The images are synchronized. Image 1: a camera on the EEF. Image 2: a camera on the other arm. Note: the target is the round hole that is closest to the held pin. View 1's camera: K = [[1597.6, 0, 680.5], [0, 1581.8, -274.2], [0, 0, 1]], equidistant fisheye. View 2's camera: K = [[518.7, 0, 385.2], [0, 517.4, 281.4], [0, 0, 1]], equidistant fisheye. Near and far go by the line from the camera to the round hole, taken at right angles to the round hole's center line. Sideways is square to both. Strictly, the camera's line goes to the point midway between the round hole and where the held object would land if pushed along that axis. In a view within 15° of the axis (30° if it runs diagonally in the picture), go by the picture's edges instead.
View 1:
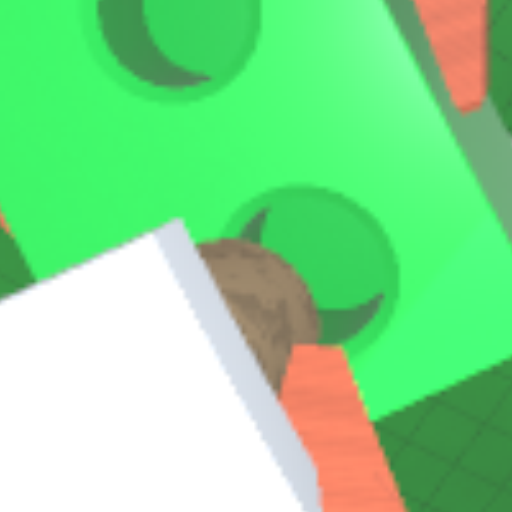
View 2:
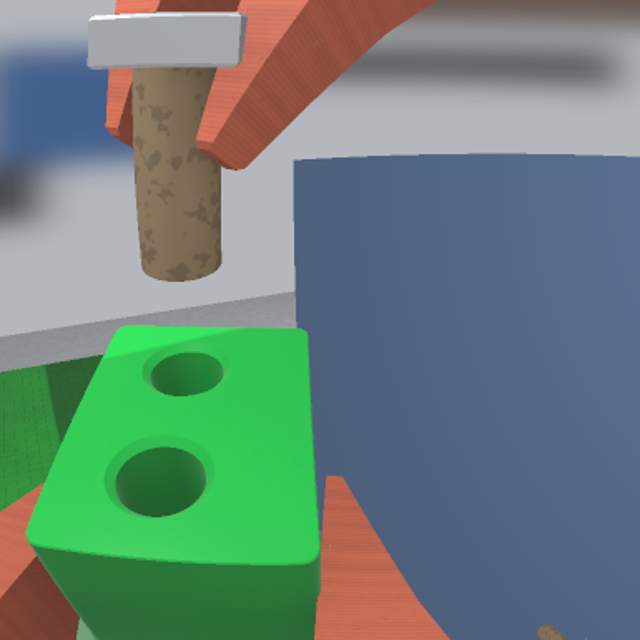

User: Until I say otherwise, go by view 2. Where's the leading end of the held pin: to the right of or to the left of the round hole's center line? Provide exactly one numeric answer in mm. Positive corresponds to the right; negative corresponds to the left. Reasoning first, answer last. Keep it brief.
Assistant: Tip at (181, 262), round hole at (186, 367)
Gap along the axis ≈ 21.3 mm
Pushed straight in, it lands at (194, 372)
Its miss has a component of 7.5 px to the right
Scale that way ≈ 5.5 px/mm
Offset = 7.5 / 5.5 = 1.4 mm
Answer: 1.4
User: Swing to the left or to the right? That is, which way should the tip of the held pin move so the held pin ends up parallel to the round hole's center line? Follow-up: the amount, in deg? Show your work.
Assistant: Tip at (181, 262)
30 mm back along its center line: (178, 67)
If it were straight, that would be at (173, 67)
The difference has a component of 4.1 px to the right
At about 7.08 px/mm, that's 4.1 / 7.08 = 0.6 mm
Its back end leans asin(0.6 / 30) = 1° that way, so its tip points to the left
Answer: Right, 1°
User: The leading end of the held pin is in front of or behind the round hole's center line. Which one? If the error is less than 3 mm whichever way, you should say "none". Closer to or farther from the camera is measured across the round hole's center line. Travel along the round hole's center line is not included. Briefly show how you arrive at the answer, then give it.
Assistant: View 2: tip at (181, 262), round hole at (186, 367)
View 1: tip at (232, 323), round hole at (305, 277)
Let g be the gap along the axis, d the offset away from view 2's camera, and s the offset to the right in view 2
s ≈ 1.4 mm
In view 2 it looks 16.2 mm out along the axis: 0.81 g + 0.58 d - 0.01 s = 16.2
In view 1 it looks -2.1 mm across the axis (right is positive): 0.98 d - 0.21 s = -2.1
Solving: g = 21.3 mm, d = -1.8 mm
Answer: none
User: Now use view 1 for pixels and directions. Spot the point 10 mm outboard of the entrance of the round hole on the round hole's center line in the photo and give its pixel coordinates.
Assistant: (287, 300)
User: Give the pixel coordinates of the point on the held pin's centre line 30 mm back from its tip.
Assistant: (118, 436)
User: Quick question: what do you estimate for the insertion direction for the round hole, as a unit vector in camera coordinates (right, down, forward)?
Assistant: [-0.09, 0.15, 0.98]
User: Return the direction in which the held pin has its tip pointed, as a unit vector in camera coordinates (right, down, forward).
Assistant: [-0.06, 0.15, 0.99]
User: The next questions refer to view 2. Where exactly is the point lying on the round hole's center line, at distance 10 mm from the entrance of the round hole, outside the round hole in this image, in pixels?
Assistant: (179, 319)
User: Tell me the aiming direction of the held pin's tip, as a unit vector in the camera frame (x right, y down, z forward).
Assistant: [-0.11, 0.89, 0.45]
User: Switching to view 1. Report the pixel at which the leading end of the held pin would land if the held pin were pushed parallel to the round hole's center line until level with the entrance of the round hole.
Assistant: (278, 270)
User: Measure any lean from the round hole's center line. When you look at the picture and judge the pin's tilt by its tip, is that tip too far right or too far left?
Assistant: The tip is too far right.
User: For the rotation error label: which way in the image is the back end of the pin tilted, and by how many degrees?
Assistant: Left, 2°
